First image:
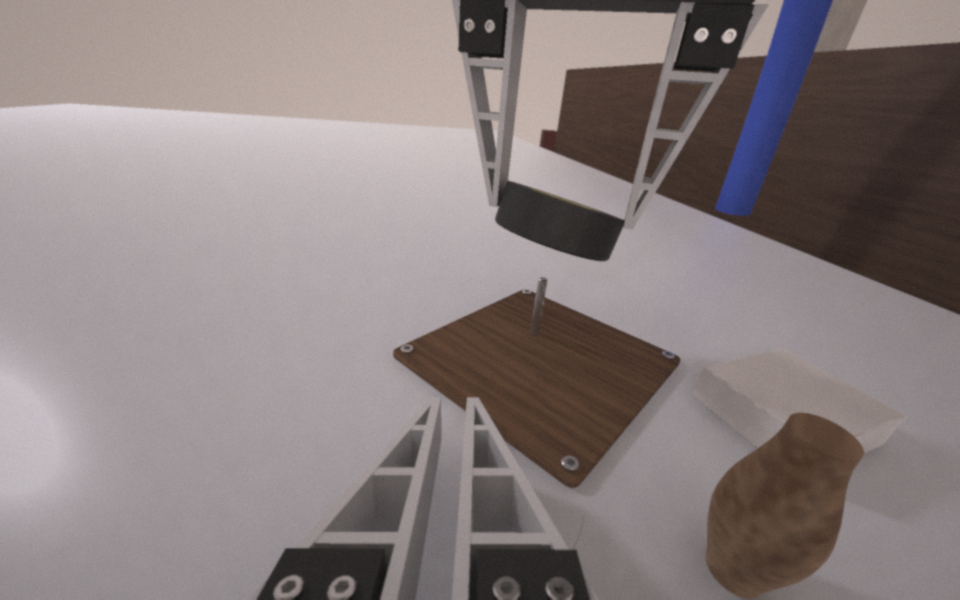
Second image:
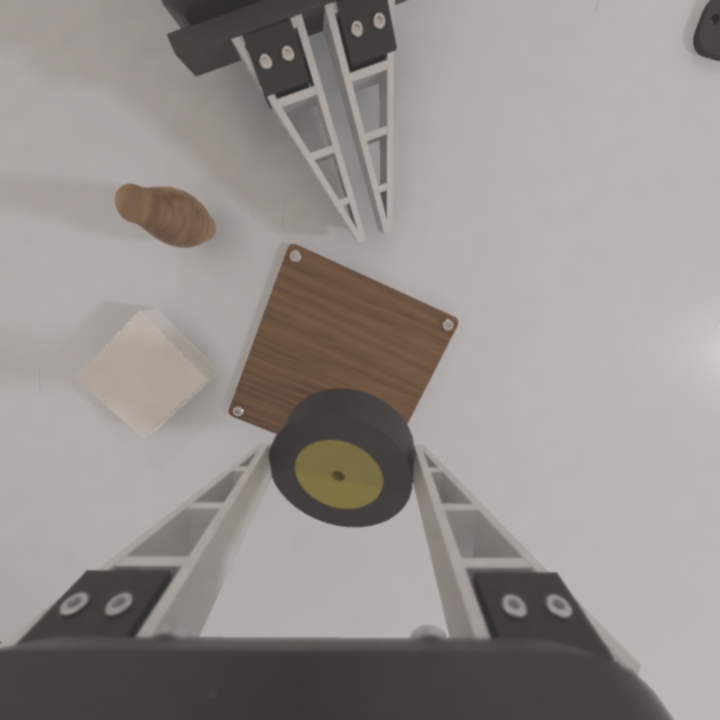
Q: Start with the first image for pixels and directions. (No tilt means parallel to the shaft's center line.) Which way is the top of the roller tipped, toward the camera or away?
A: away

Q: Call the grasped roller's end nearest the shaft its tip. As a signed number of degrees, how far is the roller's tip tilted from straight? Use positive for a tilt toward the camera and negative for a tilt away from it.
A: +10.9°

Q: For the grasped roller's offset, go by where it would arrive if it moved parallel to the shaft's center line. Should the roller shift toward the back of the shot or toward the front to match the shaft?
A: Toward the front

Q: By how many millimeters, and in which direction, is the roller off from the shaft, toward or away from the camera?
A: 3.4 mm away from the camera

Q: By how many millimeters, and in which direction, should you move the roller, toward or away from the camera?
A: 3.4 mm toward the camera

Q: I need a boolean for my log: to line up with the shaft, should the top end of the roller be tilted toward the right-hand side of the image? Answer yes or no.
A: no

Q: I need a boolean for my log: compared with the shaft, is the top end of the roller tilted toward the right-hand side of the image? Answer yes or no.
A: yes

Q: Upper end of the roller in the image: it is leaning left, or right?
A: right
